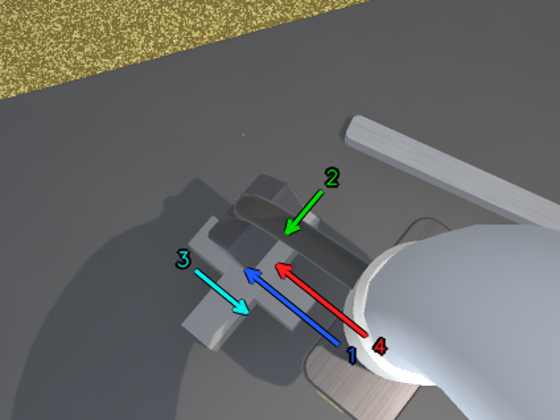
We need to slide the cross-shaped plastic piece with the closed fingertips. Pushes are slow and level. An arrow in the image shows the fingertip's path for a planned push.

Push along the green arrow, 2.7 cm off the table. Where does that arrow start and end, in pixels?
From (320, 192) to (287, 232)

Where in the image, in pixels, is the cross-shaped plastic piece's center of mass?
(253, 274)

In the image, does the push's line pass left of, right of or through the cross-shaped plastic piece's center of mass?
Through it

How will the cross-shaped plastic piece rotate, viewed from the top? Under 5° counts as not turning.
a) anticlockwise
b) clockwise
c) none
c
